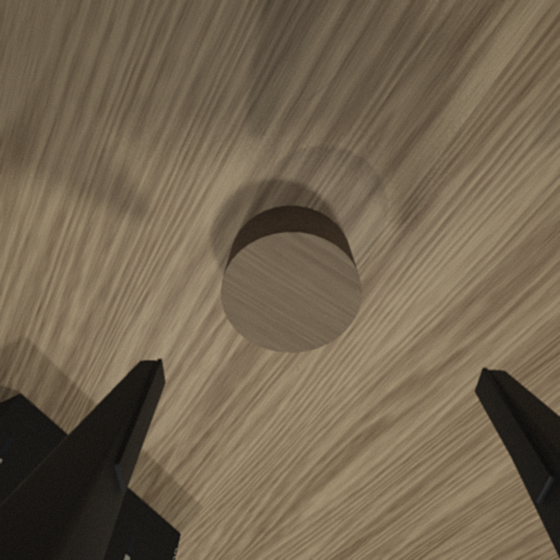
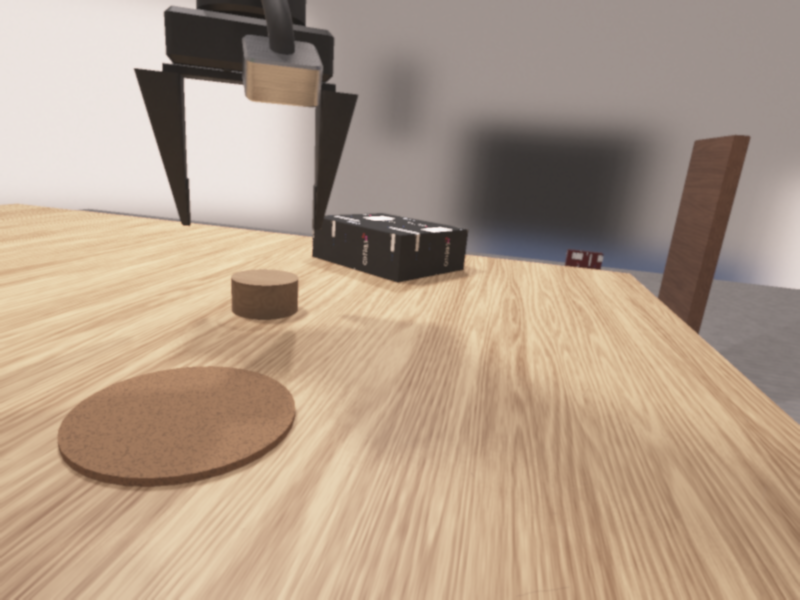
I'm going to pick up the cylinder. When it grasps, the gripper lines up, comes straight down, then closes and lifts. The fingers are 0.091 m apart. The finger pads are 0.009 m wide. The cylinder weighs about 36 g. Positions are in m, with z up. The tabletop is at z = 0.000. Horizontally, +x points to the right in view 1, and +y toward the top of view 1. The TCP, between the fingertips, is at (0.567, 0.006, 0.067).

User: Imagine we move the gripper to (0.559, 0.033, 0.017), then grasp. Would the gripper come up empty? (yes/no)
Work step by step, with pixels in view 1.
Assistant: Open fingertips: (167, 221) and (416, 228)
Their height above the table: 0.017 m
Way in: clear.
The fingers overlap it by 0.010 m from their tips.
They meet a corner or a slope.
That's too steep for friction to hold.
Answer: yes

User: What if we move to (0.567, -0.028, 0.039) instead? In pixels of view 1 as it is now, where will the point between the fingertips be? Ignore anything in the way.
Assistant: (309, 390)

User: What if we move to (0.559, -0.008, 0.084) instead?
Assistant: (292, 457)
